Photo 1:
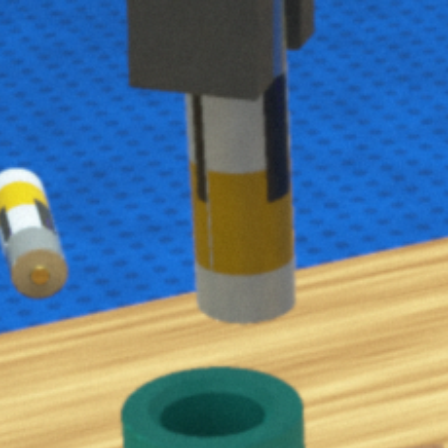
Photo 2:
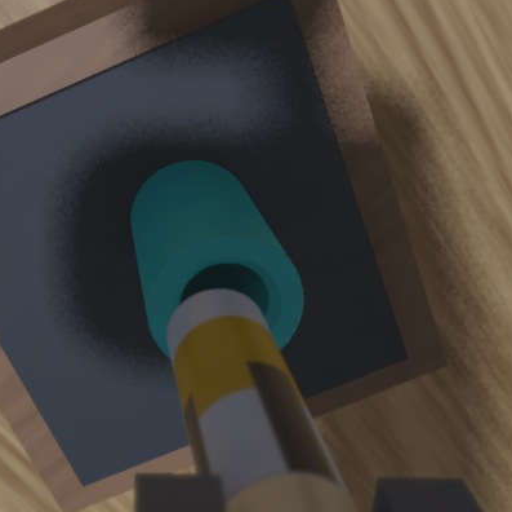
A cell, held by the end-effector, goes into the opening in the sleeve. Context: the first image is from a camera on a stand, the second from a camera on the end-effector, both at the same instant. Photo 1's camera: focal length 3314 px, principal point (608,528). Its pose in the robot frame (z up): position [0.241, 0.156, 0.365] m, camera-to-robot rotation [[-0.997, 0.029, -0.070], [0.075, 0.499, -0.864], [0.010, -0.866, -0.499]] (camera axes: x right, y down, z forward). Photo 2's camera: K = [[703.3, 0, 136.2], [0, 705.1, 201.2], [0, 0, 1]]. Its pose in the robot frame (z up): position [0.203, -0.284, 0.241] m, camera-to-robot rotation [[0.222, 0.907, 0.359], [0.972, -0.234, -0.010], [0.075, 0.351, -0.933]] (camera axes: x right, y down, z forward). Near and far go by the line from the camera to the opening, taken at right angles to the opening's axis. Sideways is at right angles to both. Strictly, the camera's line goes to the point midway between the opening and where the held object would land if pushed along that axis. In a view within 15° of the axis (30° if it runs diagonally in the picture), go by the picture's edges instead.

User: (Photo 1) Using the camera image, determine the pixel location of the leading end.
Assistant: (246,303)
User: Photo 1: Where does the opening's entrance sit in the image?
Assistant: (212,406)
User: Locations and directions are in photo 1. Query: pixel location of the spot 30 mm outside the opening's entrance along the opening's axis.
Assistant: (201,218)
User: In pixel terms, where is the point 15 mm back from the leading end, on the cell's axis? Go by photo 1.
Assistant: (242,208)
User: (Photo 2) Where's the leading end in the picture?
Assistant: (215,331)
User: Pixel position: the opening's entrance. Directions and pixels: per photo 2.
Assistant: (226,308)
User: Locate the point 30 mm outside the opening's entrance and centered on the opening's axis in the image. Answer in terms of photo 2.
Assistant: (271,425)
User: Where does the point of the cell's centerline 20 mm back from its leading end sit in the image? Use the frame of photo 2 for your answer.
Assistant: (245,420)
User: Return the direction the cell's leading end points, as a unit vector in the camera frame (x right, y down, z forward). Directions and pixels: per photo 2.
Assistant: [-0.07, -0.35, 0.93]
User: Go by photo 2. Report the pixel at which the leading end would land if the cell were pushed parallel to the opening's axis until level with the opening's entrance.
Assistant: (199,284)
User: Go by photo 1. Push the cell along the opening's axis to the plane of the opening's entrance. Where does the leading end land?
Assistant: (251,394)
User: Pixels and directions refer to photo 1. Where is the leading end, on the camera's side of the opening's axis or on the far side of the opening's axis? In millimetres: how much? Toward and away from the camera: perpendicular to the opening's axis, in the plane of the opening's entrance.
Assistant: 3.2 mm to the far side
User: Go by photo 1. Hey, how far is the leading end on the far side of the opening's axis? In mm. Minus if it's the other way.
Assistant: +3.2
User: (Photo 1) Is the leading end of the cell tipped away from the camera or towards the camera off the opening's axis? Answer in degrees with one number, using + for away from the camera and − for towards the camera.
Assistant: 0
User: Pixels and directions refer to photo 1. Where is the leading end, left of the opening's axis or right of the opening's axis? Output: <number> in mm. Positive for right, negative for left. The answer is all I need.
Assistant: +5.8
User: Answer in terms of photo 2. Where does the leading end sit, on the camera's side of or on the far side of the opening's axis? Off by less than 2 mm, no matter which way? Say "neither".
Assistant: camera's side
